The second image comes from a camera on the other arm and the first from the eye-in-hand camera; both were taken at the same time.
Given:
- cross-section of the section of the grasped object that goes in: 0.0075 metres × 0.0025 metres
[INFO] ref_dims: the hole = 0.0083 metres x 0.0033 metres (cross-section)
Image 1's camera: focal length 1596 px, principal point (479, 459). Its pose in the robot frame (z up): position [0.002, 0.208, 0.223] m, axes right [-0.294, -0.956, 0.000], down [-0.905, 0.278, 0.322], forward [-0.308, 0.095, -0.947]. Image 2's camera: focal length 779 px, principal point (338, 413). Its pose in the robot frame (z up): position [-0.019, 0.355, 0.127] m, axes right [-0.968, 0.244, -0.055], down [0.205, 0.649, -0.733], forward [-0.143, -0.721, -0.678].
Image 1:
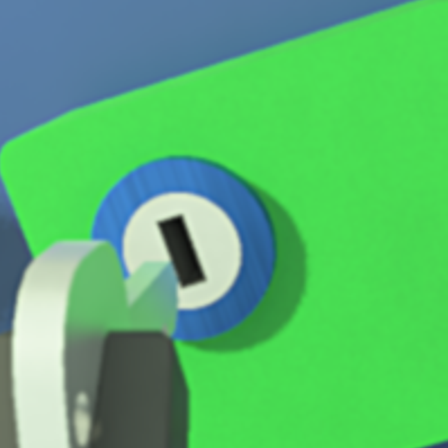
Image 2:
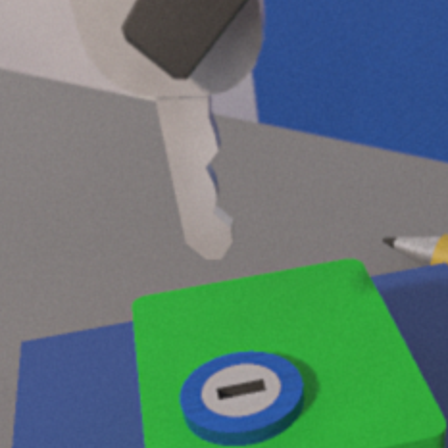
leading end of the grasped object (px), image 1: (165, 291)
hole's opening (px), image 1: (182, 251)
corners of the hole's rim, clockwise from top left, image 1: (155, 221), (182, 213), (207, 281), (181, 289)
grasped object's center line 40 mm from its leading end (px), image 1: (69, 406)
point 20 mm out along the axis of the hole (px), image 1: (148, 289)
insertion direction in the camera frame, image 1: [0.00, -0.32, 0.95]
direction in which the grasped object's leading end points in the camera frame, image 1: [0.00, -0.32, 0.95]
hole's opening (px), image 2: (241, 389)
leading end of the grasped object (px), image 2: (215, 255)
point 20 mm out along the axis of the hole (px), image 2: (223, 292)
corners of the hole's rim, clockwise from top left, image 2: (216, 388), (263, 378), (266, 390), (218, 400)
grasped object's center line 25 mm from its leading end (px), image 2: (184, 89)
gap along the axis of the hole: 25 mm
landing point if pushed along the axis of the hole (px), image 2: (238, 379)
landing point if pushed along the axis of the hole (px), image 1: (205, 243)
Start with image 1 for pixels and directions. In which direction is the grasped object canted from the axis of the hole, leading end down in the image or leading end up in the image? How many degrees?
0 degrees
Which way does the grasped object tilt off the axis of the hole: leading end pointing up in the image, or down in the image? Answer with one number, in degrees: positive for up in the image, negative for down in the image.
0
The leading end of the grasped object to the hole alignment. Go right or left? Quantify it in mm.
left, 3 mm
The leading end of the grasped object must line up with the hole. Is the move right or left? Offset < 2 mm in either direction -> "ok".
left
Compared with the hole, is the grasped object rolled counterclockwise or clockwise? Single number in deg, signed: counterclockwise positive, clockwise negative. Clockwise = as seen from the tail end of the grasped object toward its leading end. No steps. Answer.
-17
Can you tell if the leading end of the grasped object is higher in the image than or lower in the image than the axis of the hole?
higher
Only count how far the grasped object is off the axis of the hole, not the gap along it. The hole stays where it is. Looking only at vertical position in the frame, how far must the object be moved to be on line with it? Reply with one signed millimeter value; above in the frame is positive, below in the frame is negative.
-1 mm
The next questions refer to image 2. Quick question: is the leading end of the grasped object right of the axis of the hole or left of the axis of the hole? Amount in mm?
0 mm
